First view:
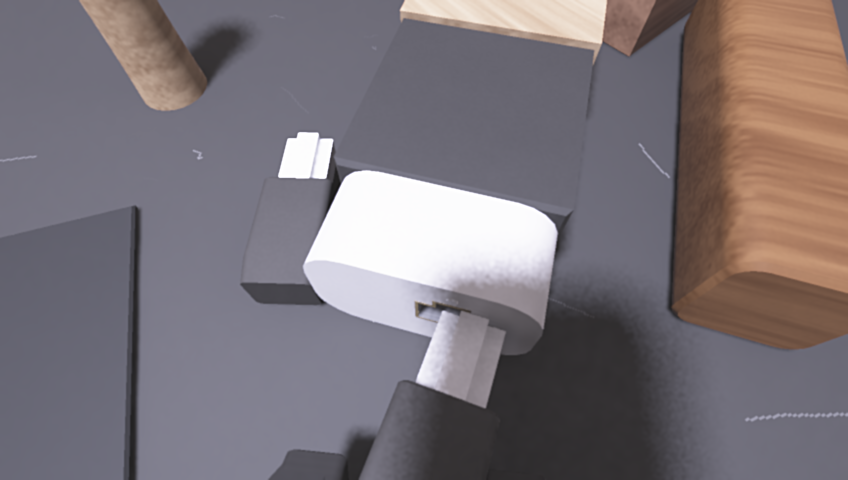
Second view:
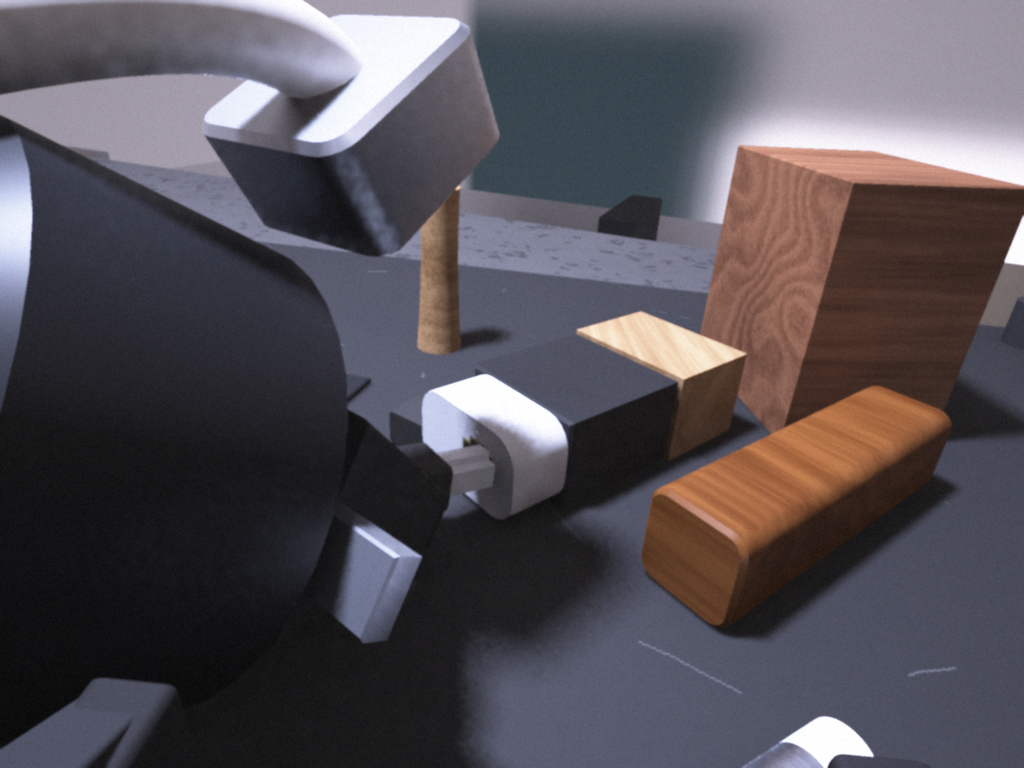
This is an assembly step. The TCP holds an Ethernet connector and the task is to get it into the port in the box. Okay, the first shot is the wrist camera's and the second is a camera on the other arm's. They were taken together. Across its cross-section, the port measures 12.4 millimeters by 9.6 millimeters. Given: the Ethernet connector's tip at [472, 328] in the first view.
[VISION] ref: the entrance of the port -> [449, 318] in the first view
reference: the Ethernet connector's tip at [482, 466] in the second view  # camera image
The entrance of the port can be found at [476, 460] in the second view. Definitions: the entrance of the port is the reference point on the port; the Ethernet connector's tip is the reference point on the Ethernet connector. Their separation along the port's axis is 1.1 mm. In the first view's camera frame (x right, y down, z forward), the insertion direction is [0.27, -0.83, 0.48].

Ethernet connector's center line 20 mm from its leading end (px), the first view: [436, 438]
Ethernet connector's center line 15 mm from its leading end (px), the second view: [436, 475]
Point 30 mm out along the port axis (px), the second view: [382, 497]
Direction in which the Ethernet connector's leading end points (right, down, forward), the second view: [0.80, -0.09, 0.59]
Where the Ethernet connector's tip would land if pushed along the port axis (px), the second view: [485, 464]
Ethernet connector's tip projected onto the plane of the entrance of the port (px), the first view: [473, 322]
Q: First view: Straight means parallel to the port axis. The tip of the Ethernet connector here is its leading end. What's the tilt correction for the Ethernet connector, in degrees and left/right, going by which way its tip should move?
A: 4.3° left
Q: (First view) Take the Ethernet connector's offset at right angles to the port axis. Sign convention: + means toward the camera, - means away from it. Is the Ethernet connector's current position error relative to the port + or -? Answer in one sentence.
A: The error is +.
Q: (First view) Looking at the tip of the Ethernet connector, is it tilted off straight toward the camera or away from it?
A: Away
